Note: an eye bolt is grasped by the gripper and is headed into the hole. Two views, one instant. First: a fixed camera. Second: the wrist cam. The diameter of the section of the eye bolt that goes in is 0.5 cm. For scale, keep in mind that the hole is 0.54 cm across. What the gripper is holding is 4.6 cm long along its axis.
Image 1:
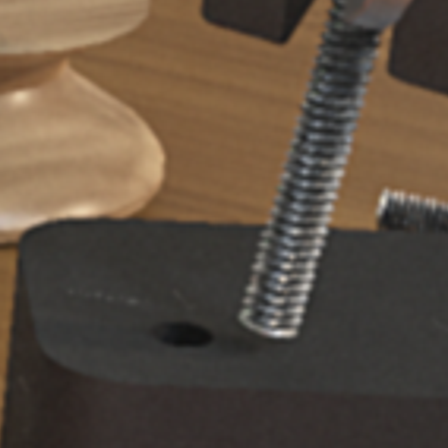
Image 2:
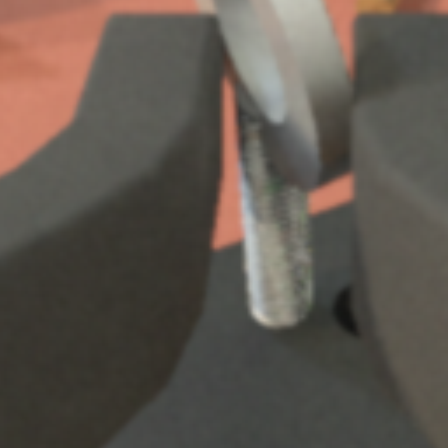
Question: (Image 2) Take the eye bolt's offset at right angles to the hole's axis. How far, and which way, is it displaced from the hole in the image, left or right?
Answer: 7 mm left
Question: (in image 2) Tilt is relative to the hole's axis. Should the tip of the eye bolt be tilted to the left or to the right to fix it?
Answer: The tip should be tilted to the left.
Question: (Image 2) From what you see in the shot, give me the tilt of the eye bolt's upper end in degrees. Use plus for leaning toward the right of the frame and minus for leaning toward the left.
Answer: -4°
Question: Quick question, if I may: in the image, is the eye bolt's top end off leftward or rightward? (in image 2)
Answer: It is off 4° leftward.
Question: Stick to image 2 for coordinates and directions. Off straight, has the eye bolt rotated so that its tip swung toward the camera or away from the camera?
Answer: Away from the camera
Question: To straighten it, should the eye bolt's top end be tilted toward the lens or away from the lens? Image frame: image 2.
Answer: Away from the lens, 10 degrees.
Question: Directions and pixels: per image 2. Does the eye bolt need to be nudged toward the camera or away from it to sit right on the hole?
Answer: Away from it
